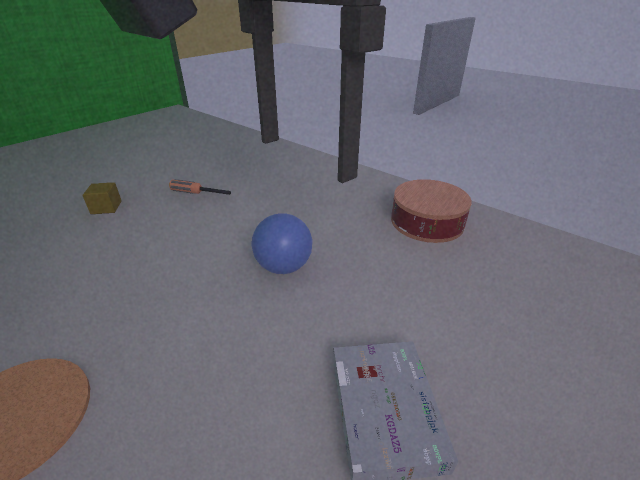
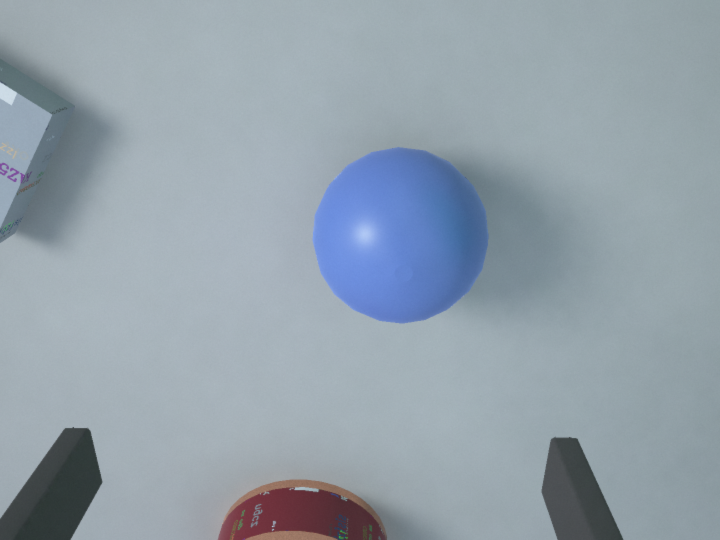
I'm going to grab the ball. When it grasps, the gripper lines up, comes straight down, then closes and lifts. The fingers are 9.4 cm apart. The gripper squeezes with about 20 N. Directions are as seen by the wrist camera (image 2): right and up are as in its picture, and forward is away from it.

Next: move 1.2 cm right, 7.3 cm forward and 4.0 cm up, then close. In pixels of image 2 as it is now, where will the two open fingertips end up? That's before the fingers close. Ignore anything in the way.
(232, 266) and (513, 270)

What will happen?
It's held firmly, and lifts cleanly.
